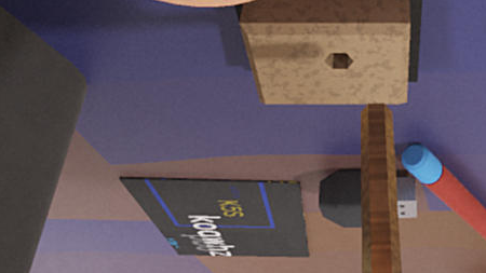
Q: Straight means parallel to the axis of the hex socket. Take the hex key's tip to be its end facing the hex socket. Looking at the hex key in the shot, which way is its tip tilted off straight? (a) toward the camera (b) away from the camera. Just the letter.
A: b
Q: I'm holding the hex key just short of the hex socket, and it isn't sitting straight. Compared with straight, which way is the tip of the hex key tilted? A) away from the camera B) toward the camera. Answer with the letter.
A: A
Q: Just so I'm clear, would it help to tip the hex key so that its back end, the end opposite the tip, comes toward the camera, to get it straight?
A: No
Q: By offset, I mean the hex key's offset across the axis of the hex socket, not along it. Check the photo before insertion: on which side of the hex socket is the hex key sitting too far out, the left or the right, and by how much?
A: The right, 7 mm
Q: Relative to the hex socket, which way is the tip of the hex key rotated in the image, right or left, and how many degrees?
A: Left, 2 degrees
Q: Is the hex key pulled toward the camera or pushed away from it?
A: pulled
